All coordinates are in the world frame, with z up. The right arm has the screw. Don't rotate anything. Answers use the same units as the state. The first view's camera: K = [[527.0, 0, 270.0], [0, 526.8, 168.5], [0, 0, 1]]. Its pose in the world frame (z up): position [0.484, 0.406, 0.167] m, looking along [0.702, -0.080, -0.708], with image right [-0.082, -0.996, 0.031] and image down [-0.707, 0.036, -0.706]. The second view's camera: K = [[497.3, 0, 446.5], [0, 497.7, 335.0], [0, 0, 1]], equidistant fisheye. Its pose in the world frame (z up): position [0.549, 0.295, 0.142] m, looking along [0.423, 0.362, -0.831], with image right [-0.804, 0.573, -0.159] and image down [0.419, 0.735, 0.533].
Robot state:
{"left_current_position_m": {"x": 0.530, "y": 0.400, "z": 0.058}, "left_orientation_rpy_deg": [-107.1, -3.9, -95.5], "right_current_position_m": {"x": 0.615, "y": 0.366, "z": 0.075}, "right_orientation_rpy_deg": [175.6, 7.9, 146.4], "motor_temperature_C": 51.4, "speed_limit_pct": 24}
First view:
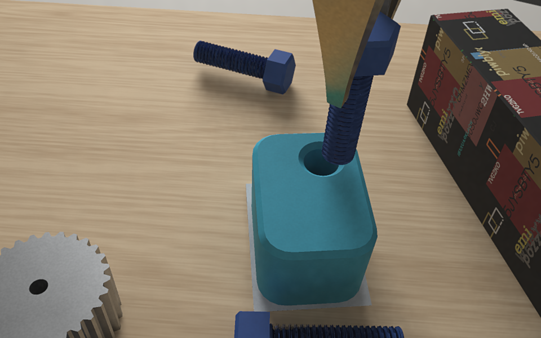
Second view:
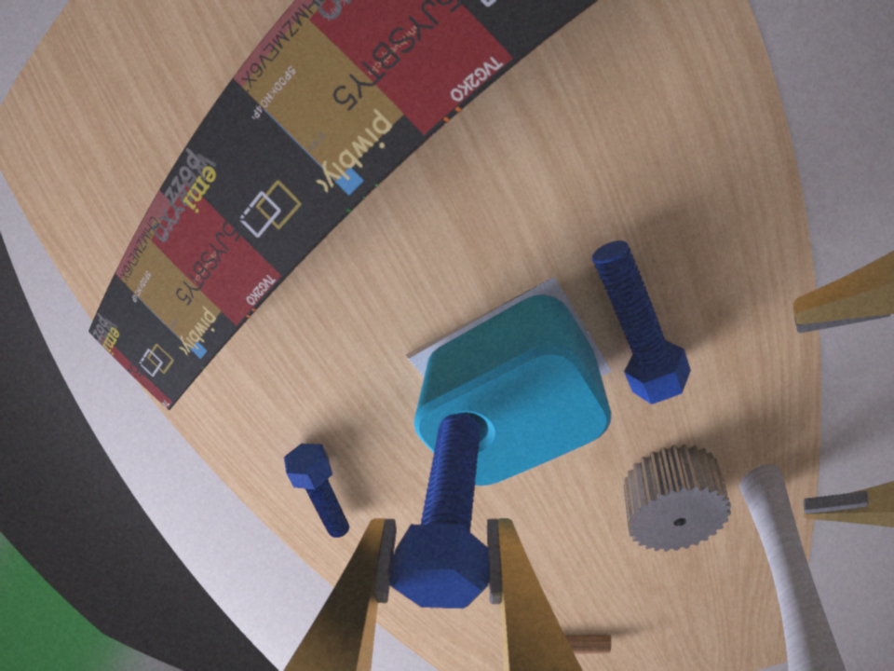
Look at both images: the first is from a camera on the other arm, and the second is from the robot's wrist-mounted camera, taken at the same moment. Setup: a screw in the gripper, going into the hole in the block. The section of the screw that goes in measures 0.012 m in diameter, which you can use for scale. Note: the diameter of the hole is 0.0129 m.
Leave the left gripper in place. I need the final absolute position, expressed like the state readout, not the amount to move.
{"x": 0.530, "y": 0.400, "z": 0.058}

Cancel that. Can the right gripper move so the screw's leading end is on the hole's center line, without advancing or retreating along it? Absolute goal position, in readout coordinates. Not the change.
{"x": 0.616, "y": 0.371, "z": 0.075}
